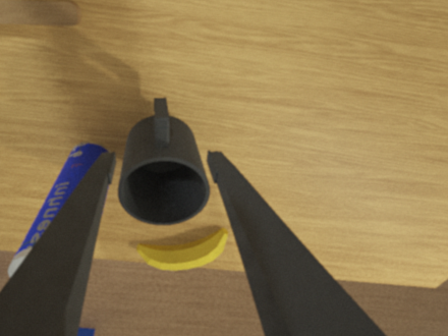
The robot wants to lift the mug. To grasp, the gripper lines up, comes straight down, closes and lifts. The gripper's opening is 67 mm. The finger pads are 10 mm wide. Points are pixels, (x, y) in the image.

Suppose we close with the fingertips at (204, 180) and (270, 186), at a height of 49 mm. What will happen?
A finger hits the mug on the way in.
